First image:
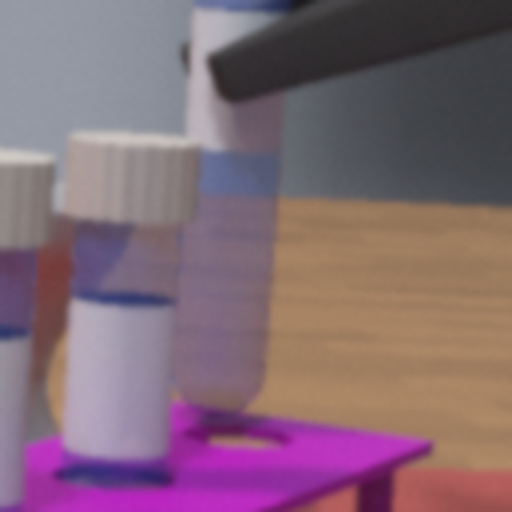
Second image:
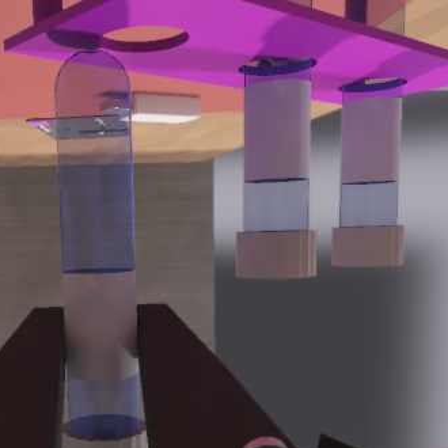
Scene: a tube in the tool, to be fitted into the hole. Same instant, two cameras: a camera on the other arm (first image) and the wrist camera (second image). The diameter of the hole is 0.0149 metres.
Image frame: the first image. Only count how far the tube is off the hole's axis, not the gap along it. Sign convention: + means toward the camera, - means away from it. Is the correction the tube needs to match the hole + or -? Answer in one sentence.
The correction is +.
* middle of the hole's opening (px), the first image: (238,435)
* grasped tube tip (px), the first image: (215,414)
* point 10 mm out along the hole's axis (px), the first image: (243,361)
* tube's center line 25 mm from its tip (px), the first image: (227,231)
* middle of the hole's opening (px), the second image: (143,40)
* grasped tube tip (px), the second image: (91,51)
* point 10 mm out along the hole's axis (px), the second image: (145,104)
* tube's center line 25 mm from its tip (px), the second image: (96,205)
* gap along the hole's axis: 1 mm
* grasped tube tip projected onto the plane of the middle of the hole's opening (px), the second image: (90,44)
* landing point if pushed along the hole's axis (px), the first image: (214,422)
